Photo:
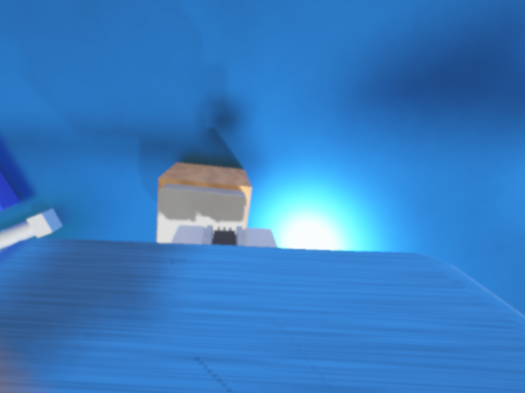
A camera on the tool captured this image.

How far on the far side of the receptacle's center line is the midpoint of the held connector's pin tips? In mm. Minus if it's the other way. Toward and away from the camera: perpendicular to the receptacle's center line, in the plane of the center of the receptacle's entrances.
-3.2

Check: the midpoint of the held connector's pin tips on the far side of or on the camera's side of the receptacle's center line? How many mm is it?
3.2 mm to the camera's side

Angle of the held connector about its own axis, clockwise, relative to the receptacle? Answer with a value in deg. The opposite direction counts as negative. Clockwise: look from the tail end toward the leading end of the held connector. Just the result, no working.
-4

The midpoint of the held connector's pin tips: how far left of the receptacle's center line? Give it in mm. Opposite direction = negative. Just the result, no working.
-0.2

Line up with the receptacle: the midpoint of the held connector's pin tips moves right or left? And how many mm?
0.2 mm left
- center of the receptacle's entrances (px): (224, 231)
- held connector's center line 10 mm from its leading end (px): (224, 241)
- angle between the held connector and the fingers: 0°
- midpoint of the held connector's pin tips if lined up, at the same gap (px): (224, 238)
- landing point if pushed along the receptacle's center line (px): (224, 224)
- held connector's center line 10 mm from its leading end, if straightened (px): (224, 240)
